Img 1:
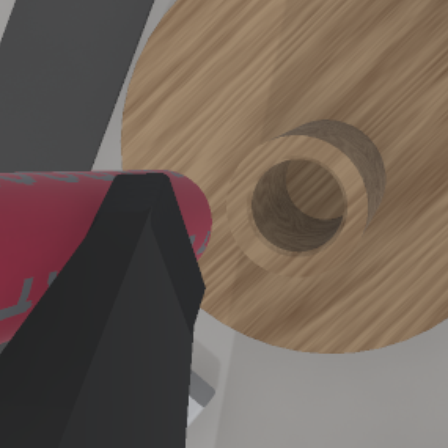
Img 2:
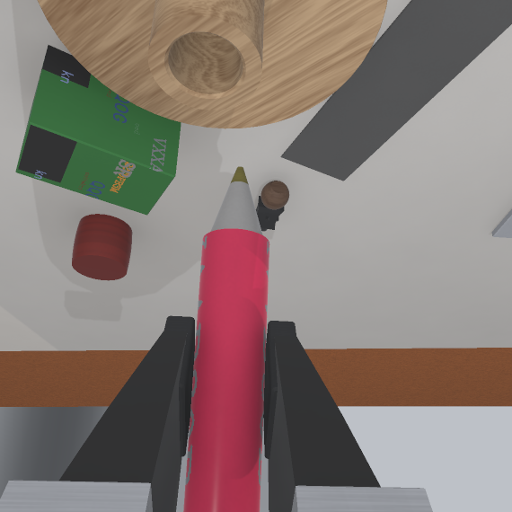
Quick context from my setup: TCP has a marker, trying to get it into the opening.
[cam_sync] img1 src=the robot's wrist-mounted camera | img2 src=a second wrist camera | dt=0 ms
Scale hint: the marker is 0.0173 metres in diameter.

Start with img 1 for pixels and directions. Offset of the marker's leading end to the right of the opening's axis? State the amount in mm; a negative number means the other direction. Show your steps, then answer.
Leading end at (202, 215), opening at (296, 206)
Gap along the axis ≈ 30.0 mm
Pushed straight in, it lands at (246, 187)
Its miss has a component of 50.1 px left
Scale that way ≈ 4.47 px/mm
Offset = 50.1 / 4.47 = 11.2 mm
=> -11.2
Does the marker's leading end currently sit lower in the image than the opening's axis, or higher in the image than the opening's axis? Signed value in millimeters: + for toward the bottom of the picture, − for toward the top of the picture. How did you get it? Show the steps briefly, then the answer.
Leading end at (202, 215), opening at (296, 206)
Gap along the axis ≈ 30.0 mm
Pushed straight in, it lands at (246, 187)
Its miss has a component of 18.8 px toward the top of the picture
Scale that way ≈ 4.48 px/mm
Offset = 18.8 / 4.48 = 4.2 mm
=> -4.2
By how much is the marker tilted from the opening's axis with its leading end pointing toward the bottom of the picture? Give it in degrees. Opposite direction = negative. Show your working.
Leading end at (202, 215)
50 mm back along its center line: (70, 241)
If it were straight, that would be at (69, 300)
The difference has a component of 57.6 px toward the top of the picture
At about 8.03 px/mm, that's 57.6 / 8.03 = 7.2 mm
Its back end leans asin(7.2 / 50) = 8° that way, so its leading end points toward the bottom of the picture
=> +8
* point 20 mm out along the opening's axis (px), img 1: (275, 226)
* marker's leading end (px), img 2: (240, 168)
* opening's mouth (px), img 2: (205, 67)
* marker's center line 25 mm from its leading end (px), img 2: (235, 255)
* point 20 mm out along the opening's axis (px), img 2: (200, 123)
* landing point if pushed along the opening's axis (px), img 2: (244, 84)
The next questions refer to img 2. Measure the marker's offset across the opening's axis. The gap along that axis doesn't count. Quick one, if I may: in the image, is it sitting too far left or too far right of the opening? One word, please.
right
